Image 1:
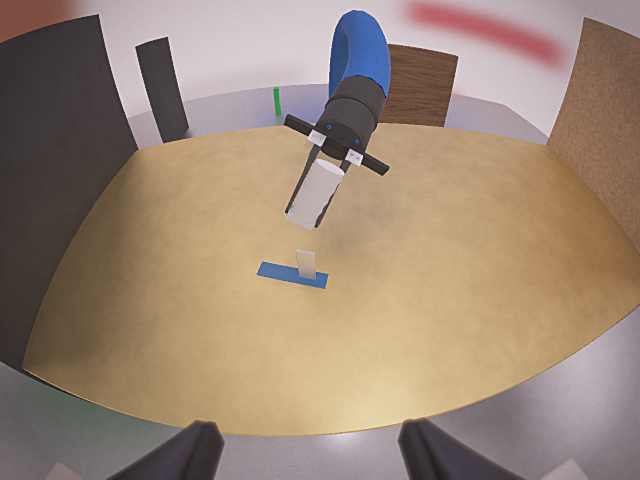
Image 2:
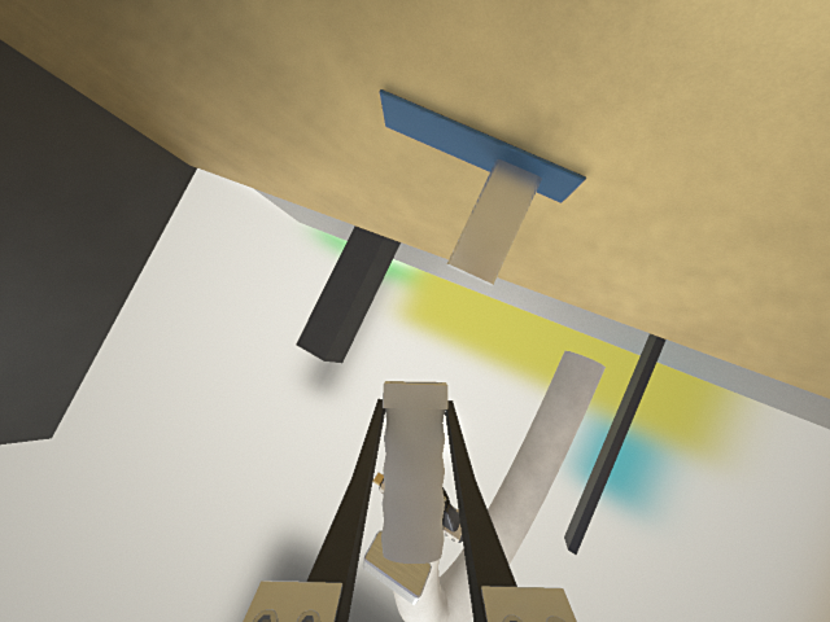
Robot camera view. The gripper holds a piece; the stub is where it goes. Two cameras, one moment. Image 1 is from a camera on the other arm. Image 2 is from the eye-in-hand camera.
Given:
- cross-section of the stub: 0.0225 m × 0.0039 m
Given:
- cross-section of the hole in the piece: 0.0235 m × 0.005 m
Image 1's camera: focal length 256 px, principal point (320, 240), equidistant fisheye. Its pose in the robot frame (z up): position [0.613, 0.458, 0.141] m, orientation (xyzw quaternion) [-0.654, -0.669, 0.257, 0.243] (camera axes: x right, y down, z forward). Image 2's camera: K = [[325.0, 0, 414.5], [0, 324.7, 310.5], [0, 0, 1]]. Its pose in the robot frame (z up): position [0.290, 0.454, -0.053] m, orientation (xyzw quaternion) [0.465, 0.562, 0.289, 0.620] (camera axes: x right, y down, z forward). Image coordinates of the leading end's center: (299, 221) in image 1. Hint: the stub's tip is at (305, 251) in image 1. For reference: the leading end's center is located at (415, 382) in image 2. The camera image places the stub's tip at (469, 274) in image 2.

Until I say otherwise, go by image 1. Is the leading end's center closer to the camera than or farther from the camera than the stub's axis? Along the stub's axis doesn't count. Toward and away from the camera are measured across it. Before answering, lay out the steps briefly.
Image 1: leading end at (299, 221), stub at (305, 251)
Image 2: leading end at (415, 382), stub at (469, 274)
Let g be the gap along the axis, d the offset away from image 1's camera, and s the offset to the right in image 1
s ≈ -3.0 mm
In image 1 it looks 30.0 mm out along the axis: 0.63 g + 0.78 d + 0.01 s = 30.0
In image 2 it looks 53.1 mm out along the axis: 0.97 g - 0.22 d - 0.07 s = 53.1
Solving: g = 53.5 mm, d = -4.7 mm
Final answer: Closer
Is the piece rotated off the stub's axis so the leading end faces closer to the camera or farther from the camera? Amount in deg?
8° farther
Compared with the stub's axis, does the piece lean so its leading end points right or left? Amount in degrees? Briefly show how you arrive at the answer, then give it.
Leading end at (299, 221)
50 mm back along its center line: (319, 186)
If it were straight, that would be at (295, 179)
The difference has a component of 23.2 px right
At about 1.18 px/mm, that's 23.2 / 1.18 = 19.7 mm
Its back end leans asin(19.7 / 50) = 23° that way, so its leading end points left
Final answer: 23° left
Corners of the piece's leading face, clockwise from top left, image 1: (288, 212), (313, 224), (311, 231), (285, 218)
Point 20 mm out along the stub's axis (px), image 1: (304, 240)
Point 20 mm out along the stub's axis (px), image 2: (450, 315)
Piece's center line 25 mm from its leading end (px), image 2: (414, 440)
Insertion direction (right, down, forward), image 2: [0.43, -0.90, 0.06]
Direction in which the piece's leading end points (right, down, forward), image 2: [0.02, -1.00, 0.10]
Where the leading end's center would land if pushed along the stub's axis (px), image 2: (465, 275)
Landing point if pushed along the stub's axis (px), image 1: (302, 255)
